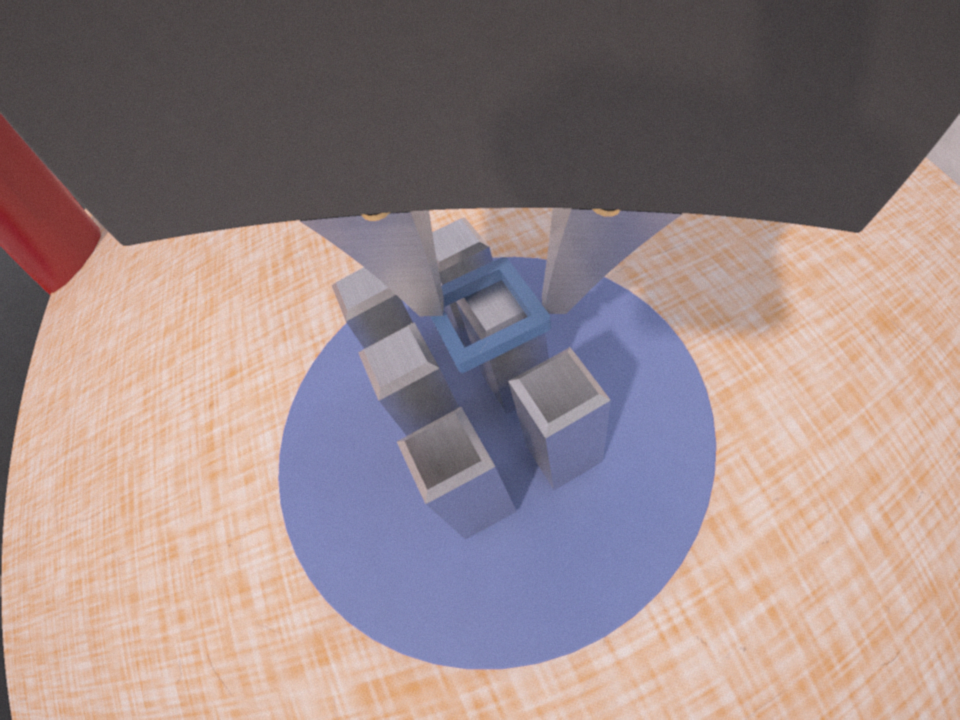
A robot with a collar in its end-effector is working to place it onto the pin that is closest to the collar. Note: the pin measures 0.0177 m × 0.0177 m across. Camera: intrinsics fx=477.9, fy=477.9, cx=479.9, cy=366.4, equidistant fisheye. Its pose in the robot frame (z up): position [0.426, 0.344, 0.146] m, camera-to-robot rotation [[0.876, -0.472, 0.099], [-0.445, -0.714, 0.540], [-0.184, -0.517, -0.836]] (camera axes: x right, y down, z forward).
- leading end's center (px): [486, 316]
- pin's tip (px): [497, 301]
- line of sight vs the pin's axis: 40 degrees
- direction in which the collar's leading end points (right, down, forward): [0.18, 0.52, 0.84]
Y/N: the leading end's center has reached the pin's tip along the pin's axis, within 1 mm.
yes
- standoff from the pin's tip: 0.02 cm
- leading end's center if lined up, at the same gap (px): [496, 301]
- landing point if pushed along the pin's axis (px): [486, 316]
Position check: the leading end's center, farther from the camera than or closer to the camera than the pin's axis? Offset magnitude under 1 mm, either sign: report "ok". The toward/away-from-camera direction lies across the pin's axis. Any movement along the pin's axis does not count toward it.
closer
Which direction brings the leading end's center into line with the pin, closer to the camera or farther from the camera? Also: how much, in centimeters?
farther, 0.41 cm
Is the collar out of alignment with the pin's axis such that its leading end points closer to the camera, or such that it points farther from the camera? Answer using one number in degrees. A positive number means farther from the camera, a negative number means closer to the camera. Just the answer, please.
0
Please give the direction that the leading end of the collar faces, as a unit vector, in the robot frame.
[0.00, 0.00, -1.00]
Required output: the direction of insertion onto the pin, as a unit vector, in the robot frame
[0.00, 0.00, -1.00]
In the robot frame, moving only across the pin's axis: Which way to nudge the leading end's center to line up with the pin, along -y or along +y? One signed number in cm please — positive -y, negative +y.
-0.29
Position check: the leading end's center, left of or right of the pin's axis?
left
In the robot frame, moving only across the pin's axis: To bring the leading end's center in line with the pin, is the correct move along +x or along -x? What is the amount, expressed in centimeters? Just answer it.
+x, 0.48 cm
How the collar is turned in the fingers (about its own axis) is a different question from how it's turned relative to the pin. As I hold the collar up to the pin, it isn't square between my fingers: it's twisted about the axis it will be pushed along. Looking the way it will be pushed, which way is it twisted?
Counterclockwise
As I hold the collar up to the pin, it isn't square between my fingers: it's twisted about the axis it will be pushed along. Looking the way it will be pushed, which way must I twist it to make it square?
Clockwise
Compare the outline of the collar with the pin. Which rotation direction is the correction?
Counterclockwise
